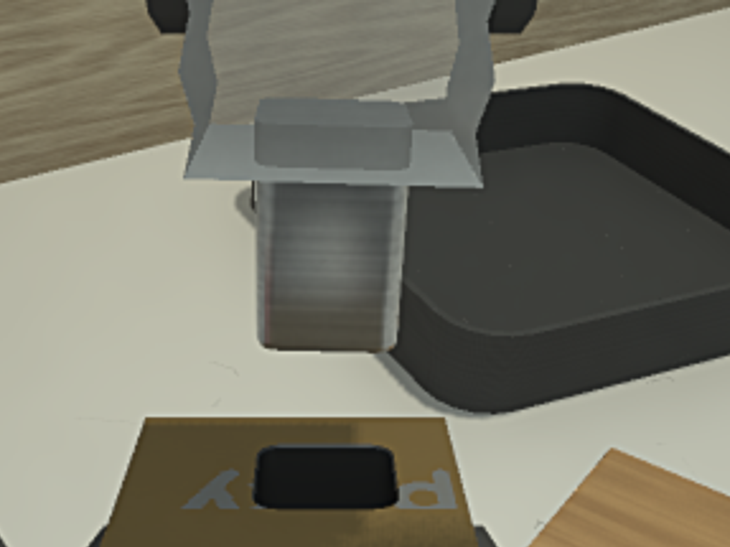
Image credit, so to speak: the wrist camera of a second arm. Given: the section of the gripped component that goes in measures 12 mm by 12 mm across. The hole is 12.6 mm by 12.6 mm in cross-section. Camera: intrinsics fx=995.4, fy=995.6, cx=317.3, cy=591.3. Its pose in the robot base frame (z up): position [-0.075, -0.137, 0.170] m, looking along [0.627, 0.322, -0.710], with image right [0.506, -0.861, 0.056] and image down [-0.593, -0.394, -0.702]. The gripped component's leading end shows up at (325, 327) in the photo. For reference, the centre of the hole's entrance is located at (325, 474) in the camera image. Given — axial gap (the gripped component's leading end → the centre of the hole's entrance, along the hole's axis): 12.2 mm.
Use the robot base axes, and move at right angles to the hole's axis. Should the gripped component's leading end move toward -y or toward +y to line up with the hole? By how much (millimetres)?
2.2 mm -y
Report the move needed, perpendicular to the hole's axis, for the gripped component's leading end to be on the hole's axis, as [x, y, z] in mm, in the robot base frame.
[-3.8, -2.2, 0.9]
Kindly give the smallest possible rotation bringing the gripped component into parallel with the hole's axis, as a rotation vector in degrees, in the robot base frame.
[-2, 0, 0]
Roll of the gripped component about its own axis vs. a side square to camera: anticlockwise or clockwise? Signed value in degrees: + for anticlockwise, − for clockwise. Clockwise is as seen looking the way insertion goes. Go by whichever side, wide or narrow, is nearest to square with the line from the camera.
1.0
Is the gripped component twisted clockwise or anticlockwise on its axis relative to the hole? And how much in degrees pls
0.0°
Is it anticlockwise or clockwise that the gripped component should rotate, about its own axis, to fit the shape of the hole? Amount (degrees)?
0.0°
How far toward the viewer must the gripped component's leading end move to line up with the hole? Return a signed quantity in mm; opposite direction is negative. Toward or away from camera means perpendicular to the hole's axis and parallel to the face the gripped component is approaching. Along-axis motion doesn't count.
4.5
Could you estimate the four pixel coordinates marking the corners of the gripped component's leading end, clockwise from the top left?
(264, 304), (386, 308), (393, 353), (258, 350)
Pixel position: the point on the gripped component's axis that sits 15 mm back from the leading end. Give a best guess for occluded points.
(332, 146)
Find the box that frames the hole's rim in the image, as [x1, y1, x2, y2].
[252, 445, 398, 508]
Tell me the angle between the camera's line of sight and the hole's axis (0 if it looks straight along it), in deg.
63.1
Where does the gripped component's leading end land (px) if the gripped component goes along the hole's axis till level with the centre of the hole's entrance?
(325, 453)
